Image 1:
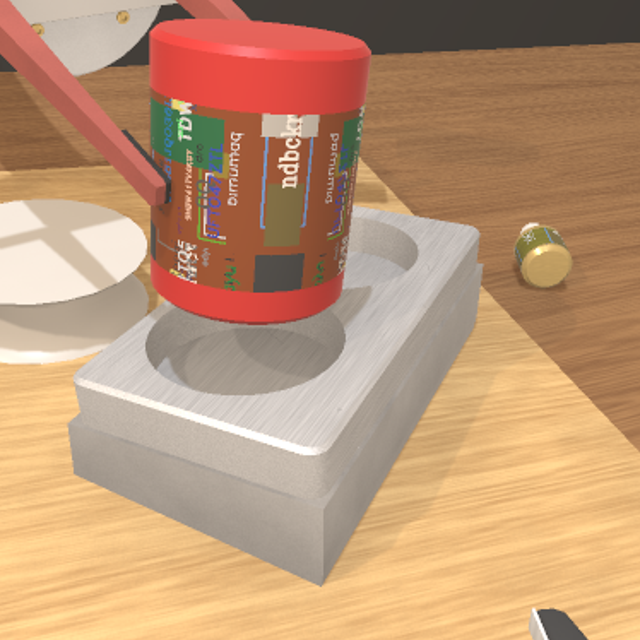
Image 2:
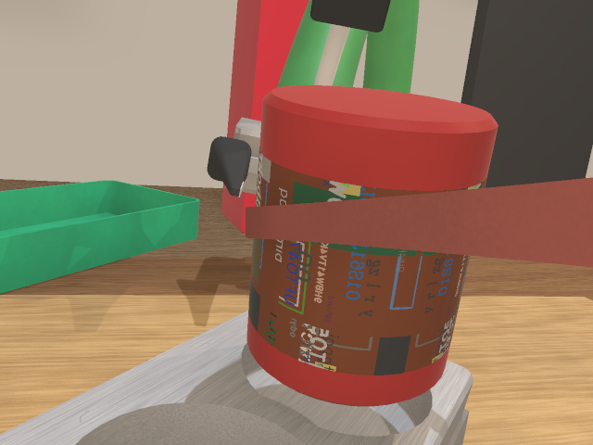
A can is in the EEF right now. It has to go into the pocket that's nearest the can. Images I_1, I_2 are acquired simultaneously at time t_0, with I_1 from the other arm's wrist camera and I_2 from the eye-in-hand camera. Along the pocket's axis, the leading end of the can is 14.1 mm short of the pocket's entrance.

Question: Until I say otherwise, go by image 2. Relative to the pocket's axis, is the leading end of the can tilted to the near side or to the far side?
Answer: far side
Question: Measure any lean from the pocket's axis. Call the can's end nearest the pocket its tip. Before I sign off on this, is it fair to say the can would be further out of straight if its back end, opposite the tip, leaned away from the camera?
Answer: No
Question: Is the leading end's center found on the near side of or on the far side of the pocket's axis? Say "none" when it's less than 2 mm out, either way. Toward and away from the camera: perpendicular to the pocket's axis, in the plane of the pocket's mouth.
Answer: near side
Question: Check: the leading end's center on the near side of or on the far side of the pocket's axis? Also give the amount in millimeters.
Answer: near side, 8 mm
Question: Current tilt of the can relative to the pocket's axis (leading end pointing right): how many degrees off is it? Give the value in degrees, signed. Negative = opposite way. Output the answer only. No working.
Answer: 5
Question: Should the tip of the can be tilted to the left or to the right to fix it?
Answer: The tip should be tilted to the left.
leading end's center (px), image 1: (247, 284)
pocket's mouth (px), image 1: (245, 336)
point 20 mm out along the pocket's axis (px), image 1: (242, 280)
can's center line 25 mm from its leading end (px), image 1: (251, 208)
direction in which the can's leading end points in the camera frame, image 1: [-0.08, 0.87, 0.49]
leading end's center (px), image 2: (344, 345)
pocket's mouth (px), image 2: (336, 371)
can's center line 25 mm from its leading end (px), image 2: (354, 271)
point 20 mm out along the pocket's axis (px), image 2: (350, 316)
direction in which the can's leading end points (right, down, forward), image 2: [-0.09, 0.93, 0.35]
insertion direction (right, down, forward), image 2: [-0.20, 0.94, 0.27]
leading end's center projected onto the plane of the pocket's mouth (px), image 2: (334, 384)
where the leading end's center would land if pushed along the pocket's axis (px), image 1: (249, 323)
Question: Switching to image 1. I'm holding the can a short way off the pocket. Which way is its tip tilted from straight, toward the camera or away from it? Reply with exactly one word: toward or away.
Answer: toward
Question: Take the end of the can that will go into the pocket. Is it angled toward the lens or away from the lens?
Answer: Toward the lens
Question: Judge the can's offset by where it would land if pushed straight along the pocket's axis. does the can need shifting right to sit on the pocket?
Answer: no
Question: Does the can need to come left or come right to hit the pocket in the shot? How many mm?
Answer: Left, 1 mm
